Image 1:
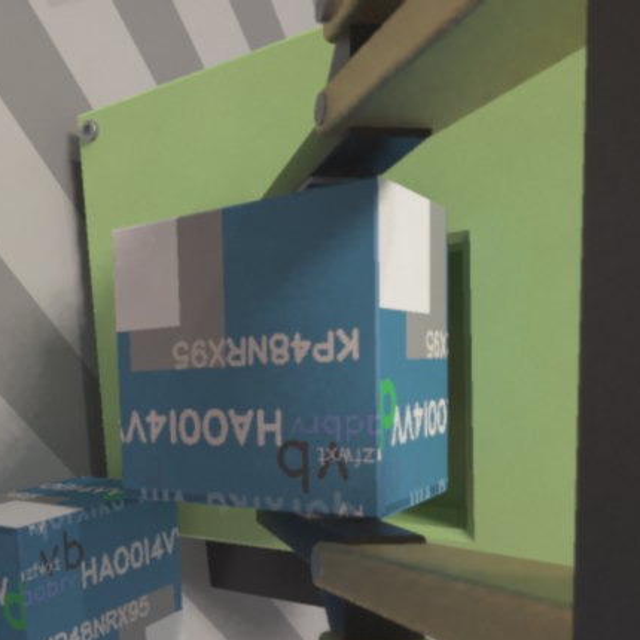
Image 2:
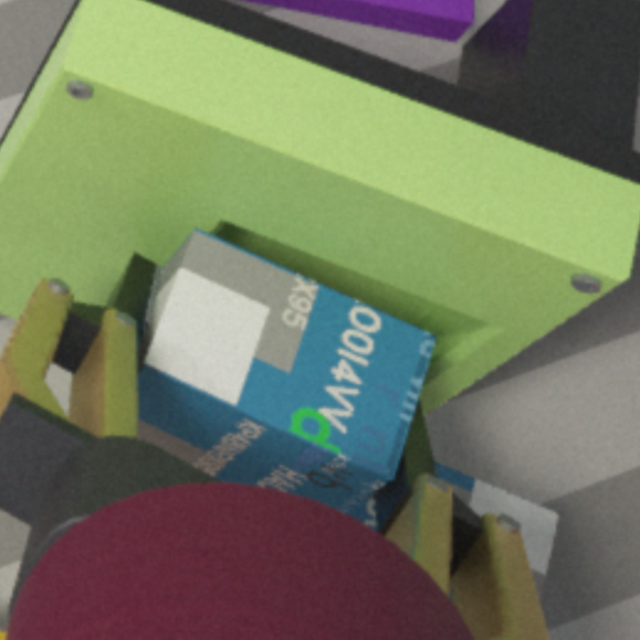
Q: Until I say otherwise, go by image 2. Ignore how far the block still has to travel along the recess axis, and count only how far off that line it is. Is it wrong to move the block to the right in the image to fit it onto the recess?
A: No
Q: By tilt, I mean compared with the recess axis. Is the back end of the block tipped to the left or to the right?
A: left
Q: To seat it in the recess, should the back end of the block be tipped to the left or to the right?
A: right
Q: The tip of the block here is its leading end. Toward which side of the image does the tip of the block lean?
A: Right
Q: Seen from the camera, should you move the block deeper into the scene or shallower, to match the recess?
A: Deeper
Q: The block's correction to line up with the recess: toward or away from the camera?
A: Away
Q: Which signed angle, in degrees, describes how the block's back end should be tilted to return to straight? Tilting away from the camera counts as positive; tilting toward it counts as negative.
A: +3°
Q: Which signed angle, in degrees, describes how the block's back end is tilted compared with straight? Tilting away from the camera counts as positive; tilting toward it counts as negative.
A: -3°
